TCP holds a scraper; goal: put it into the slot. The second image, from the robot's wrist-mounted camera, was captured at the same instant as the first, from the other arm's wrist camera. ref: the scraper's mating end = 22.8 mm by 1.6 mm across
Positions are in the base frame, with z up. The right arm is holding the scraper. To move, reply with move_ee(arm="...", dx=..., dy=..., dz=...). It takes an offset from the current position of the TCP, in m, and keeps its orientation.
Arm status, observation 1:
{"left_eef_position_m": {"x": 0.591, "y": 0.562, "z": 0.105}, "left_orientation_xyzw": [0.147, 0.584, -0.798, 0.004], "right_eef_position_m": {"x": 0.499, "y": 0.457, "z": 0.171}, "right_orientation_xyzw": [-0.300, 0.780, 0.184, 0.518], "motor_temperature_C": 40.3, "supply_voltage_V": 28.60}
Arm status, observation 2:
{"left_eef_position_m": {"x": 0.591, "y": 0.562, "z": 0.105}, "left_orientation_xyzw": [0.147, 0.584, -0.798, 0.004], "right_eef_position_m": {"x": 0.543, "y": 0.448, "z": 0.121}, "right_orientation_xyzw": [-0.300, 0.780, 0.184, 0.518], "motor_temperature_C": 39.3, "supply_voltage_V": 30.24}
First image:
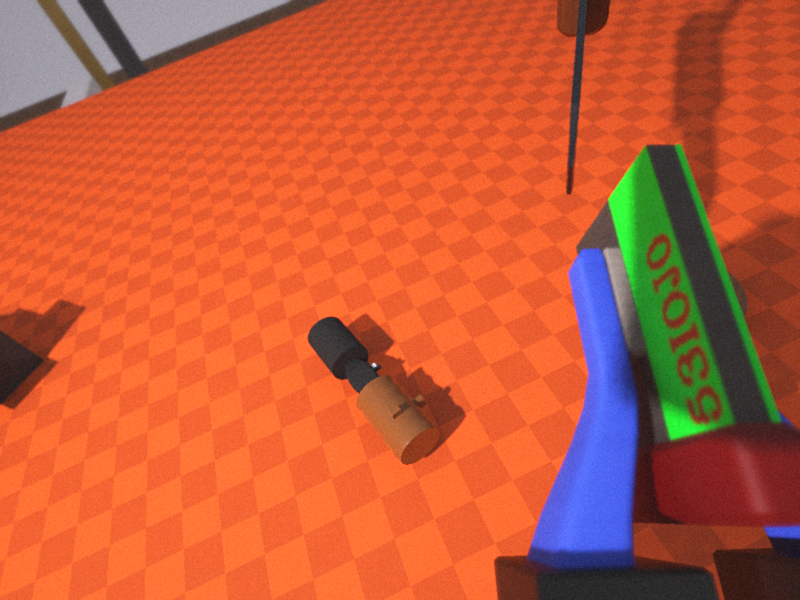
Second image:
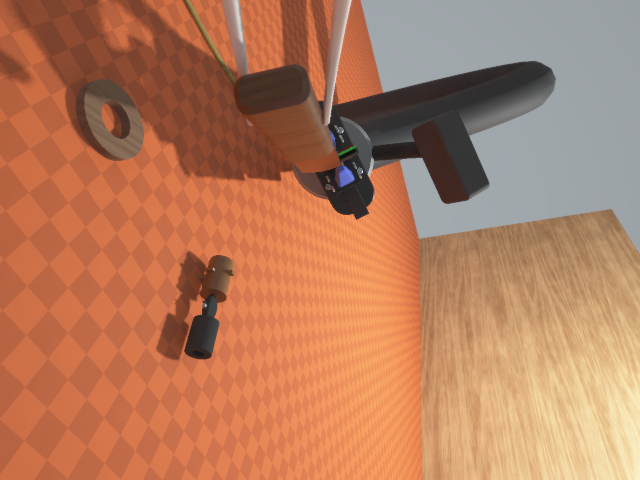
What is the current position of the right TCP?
{"x": 0.543, "y": 0.448, "z": 0.121}
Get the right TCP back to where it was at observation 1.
move_ee(arm="right", dx=-0.044, dy=0.009, dz=0.050)
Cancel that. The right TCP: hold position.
move_ee(arm="right", dx=0.000, dy=0.000, dz=0.000)
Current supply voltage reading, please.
30.24 V
